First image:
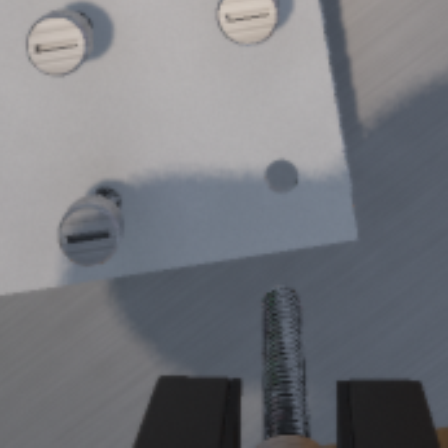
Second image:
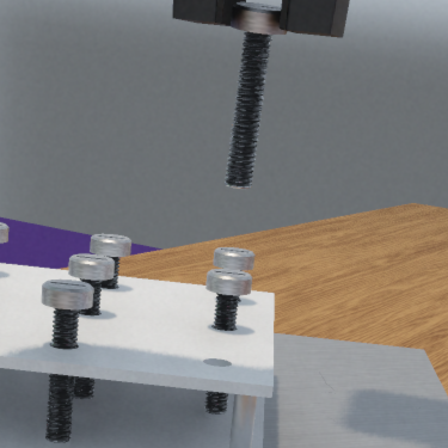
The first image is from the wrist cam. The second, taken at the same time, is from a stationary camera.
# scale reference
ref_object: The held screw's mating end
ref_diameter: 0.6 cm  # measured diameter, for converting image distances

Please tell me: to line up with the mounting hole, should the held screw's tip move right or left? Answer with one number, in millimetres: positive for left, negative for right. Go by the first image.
1.3

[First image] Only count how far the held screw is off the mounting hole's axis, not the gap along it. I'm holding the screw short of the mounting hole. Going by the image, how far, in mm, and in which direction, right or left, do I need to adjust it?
1.3 mm, left

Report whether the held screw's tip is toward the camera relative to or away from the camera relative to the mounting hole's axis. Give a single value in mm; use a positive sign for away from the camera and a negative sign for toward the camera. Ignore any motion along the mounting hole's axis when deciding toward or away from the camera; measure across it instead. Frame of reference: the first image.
3.7

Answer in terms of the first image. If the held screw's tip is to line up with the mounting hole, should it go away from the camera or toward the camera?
Toward

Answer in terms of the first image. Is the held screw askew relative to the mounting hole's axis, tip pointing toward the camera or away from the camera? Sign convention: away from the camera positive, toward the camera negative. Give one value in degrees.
-8

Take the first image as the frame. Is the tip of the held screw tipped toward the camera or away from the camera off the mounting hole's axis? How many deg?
Toward, 8°

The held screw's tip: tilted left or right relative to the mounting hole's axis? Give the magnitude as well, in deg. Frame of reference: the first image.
Left, 3°

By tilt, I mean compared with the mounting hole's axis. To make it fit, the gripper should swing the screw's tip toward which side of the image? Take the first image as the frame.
Right
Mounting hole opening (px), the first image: (281, 176)
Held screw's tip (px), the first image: (281, 302)
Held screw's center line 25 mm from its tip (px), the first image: (286, 431)
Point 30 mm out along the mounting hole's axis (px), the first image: (276, 247)
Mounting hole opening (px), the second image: (217, 362)
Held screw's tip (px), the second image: (237, 185)
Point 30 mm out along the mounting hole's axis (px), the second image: (231, 229)
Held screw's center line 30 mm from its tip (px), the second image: (257, 39)
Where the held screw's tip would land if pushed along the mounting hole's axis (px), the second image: (218, 367)
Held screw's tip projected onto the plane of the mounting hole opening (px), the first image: (287, 195)
